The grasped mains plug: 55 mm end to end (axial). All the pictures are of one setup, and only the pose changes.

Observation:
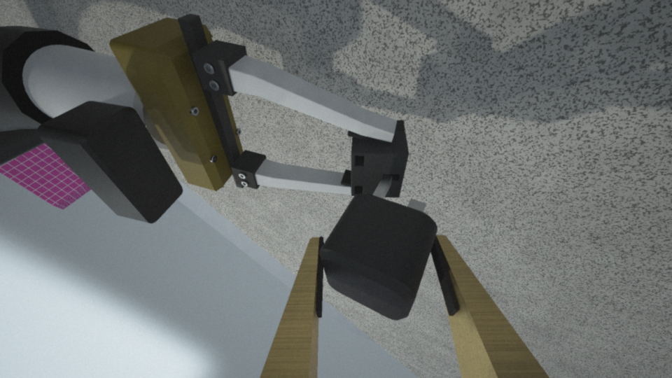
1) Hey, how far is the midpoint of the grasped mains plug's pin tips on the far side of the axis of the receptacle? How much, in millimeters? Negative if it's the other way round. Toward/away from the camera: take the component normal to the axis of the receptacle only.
10.5
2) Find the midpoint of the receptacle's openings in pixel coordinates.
(377, 177)
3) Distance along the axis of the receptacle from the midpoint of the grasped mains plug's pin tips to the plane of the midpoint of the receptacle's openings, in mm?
6.8 mm

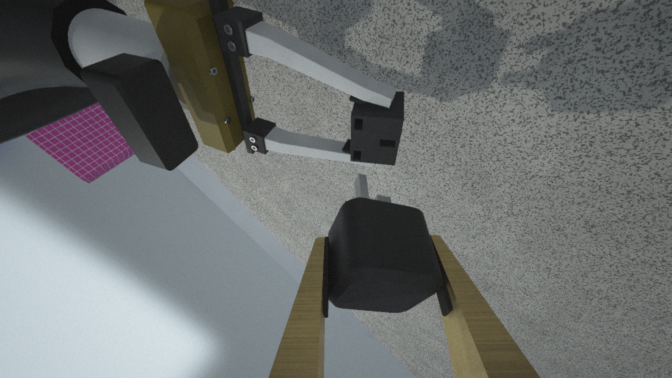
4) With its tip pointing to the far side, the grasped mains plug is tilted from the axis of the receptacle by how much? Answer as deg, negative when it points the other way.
1
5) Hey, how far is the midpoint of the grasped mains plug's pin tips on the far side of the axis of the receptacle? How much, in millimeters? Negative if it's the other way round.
15.2
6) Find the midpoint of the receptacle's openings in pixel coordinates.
(374, 142)
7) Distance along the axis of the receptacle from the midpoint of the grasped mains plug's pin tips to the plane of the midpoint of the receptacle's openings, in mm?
26.7 mm

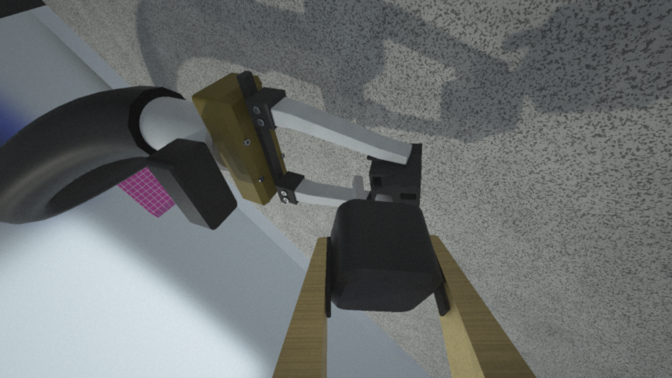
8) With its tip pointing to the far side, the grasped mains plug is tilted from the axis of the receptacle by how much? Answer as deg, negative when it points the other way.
-2
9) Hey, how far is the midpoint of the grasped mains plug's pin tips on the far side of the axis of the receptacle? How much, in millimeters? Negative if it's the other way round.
-7.0
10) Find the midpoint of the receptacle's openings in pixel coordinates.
(395, 196)
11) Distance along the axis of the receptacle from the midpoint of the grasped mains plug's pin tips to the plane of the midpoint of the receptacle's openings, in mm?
9.1 mm

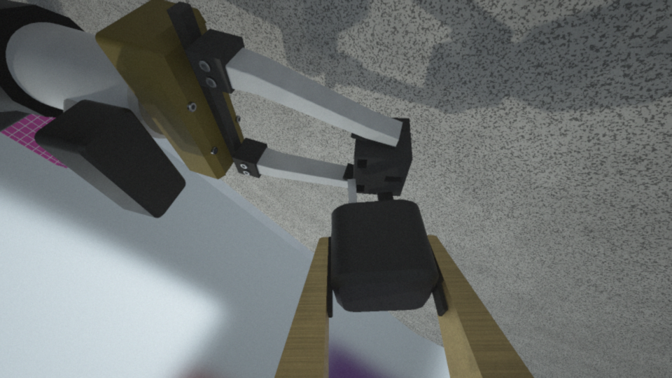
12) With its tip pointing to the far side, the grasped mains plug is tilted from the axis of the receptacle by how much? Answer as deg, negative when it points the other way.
9
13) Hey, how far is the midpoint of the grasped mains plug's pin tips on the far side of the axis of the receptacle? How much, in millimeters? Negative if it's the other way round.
7.5
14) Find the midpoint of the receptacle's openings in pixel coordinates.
(379, 178)
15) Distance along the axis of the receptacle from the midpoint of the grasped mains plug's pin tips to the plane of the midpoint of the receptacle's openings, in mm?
5.8 mm

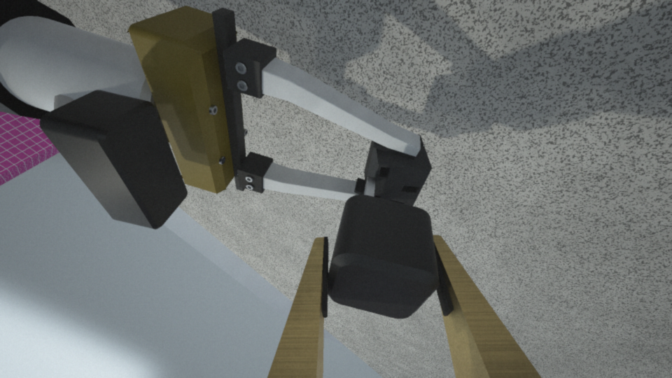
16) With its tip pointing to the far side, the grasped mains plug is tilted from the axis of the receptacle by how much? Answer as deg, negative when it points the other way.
9
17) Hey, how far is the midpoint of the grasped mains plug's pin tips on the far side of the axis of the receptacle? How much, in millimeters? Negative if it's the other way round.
2.3
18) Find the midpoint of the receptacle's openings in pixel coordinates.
(396, 188)
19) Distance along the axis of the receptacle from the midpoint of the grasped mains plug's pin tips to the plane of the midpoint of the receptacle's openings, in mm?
4.6 mm

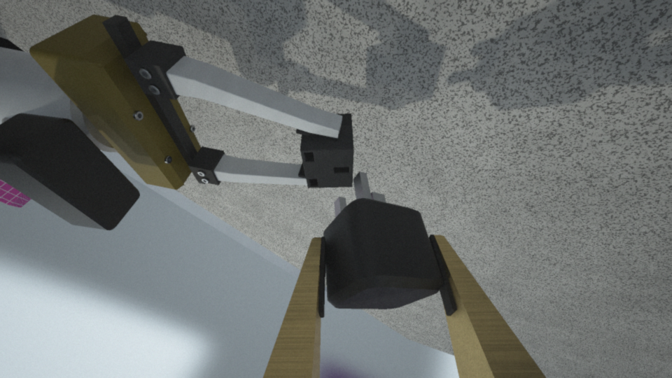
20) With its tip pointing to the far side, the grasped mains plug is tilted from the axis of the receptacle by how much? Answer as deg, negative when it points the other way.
0
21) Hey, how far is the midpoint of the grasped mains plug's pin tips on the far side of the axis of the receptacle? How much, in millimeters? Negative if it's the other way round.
2.7
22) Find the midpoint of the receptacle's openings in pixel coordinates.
(328, 170)
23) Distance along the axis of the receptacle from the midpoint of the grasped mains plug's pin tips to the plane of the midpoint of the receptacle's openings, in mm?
13.8 mm

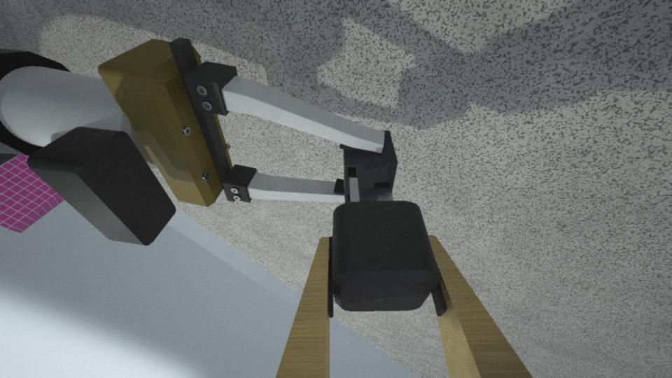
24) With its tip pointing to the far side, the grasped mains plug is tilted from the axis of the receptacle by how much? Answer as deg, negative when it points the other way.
0
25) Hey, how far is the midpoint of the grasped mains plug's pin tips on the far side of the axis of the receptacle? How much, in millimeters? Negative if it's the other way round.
0.0
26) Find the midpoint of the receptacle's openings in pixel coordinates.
(369, 185)
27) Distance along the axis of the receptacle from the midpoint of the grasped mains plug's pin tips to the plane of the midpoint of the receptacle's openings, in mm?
7.0 mm

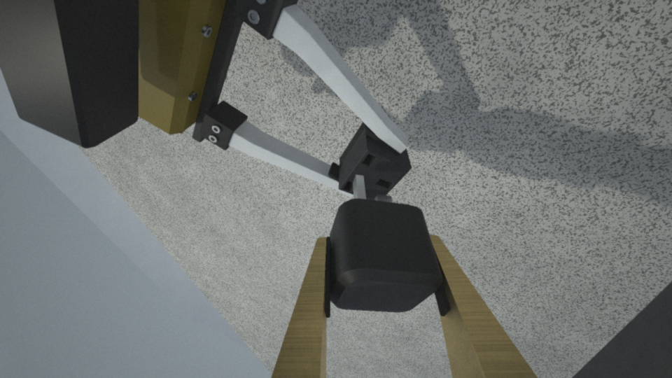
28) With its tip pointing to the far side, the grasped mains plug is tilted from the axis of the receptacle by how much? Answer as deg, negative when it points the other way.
-1
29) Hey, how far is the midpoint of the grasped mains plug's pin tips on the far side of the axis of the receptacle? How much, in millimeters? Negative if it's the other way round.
2.5
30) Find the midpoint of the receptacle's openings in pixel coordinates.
(373, 179)
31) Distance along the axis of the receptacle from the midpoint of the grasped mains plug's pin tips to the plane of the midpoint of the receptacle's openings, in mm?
9.0 mm
